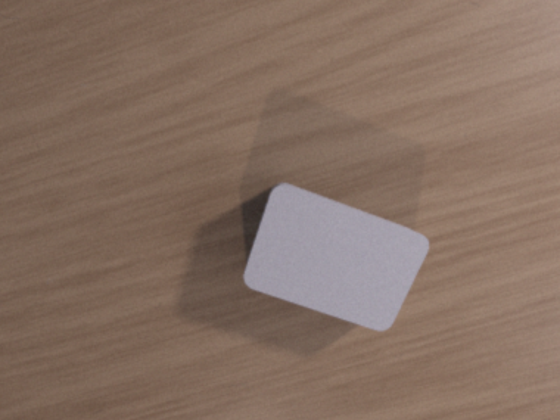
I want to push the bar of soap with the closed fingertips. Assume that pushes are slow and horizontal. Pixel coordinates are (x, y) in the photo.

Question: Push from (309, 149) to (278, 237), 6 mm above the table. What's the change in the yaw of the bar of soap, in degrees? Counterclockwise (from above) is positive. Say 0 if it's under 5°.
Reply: 32
